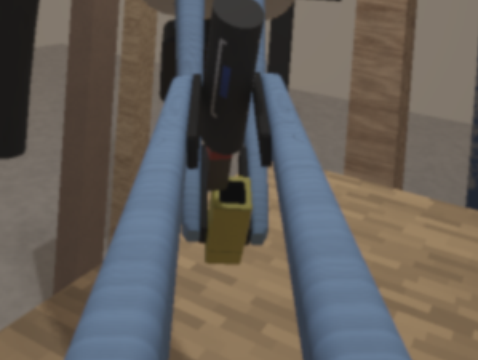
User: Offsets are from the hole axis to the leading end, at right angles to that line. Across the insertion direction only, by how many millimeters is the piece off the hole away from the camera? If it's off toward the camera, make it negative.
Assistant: -1 mm
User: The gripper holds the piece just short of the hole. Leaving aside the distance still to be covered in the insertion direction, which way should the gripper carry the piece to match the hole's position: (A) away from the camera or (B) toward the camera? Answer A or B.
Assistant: A
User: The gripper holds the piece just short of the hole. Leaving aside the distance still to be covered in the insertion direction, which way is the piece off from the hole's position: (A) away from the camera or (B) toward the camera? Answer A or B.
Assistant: B
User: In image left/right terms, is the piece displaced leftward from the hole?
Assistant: Yes
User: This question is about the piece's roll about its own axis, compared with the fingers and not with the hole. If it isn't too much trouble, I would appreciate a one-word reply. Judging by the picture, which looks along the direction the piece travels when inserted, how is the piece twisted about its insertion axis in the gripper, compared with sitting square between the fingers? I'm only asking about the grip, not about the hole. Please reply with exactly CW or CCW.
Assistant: CCW
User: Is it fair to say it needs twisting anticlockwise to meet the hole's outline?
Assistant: No
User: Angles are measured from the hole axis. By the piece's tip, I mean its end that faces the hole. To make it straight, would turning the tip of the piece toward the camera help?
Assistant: No
